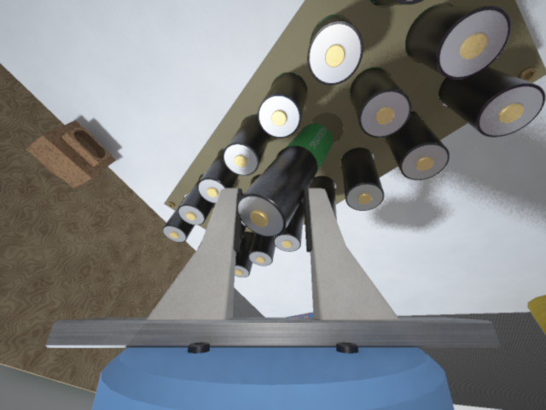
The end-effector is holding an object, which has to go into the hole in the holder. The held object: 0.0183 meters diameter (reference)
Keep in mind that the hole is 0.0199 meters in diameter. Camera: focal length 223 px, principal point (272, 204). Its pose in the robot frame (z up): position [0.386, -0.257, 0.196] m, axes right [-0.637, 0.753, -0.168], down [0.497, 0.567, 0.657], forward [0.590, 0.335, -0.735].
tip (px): (315, 140)
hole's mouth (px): (325, 130)
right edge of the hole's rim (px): (343, 129)
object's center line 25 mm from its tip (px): (299, 161)
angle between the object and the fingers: 35°
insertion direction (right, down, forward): [0.17, -0.66, 0.74]
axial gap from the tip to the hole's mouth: 12.7 mm
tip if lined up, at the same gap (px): (325, 140)
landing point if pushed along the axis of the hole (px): (315, 130)

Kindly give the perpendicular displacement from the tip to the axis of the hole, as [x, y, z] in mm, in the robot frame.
[-3.8, 3.8, 0.0]

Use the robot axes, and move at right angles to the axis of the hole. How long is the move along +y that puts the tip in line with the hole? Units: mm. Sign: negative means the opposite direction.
3.8

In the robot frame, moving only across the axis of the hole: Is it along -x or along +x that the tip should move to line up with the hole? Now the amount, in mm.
3.8 mm -x

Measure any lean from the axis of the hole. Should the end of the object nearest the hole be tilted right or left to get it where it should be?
left

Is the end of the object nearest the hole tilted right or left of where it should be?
right

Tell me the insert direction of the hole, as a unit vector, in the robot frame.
[0.00, 0.00, -1.00]

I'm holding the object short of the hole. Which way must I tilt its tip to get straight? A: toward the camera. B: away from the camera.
A

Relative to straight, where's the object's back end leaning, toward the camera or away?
It's leaning toward the camera.

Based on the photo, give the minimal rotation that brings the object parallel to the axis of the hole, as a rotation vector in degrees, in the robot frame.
[-12, -8, 0]
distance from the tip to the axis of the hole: 5.3 mm
